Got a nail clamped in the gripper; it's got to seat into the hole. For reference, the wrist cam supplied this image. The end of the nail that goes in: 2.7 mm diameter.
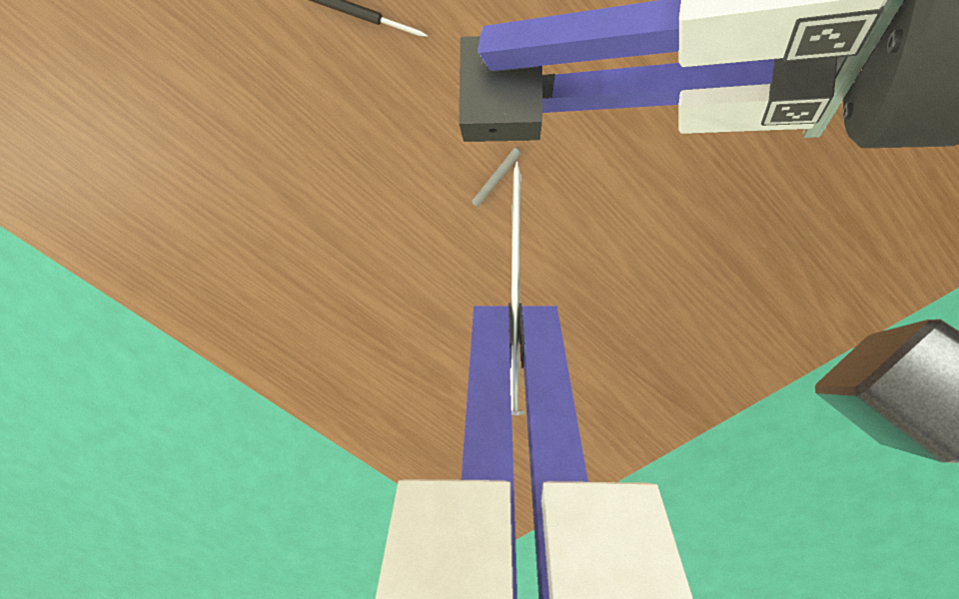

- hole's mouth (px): x=493, y=130
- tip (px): x=517, y=161
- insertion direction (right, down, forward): [0.01, -1.00, 0.09]
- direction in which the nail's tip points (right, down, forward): [0.02, -1.00, 0.08]
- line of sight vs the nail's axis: 68.9 deg

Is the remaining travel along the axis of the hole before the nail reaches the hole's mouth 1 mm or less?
no
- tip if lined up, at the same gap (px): x=492, y=185
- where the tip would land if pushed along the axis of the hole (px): x=517, y=98

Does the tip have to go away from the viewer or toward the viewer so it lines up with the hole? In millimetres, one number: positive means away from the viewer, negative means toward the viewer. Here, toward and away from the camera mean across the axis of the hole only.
22.1

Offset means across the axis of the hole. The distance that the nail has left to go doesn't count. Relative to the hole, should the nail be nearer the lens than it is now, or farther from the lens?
Farther

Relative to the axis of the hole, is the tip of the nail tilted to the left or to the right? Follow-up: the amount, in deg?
right, 0.4 deg
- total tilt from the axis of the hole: 0.7 deg
